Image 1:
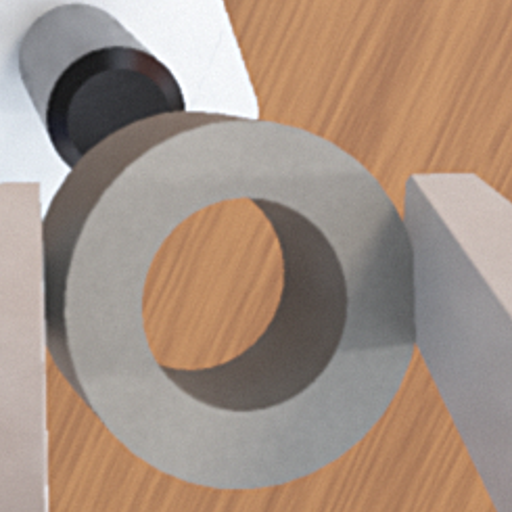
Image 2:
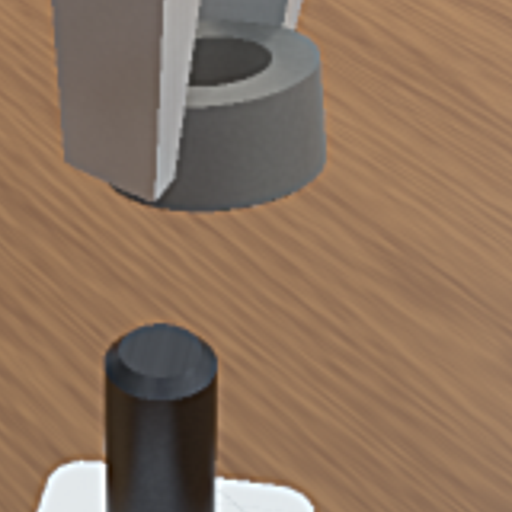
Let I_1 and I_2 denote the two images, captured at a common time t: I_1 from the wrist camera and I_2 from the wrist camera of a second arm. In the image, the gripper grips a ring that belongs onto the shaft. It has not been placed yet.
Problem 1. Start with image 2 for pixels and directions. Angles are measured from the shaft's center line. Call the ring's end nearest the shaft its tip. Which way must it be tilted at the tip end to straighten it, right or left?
left

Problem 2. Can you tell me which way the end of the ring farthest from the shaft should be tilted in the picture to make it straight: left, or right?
Right

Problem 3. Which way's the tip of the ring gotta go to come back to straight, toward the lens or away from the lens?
Away

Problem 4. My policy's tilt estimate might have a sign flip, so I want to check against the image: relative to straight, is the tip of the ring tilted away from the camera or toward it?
The tip is tilted toward the camera.

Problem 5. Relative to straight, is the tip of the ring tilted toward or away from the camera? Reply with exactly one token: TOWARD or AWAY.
TOWARD

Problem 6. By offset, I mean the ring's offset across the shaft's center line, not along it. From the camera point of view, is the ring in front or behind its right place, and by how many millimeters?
In front, 1.9 mm

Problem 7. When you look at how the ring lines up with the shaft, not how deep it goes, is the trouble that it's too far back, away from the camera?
No

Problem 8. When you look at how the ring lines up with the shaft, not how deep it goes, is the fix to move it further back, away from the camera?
Yes

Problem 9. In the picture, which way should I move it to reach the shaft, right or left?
left
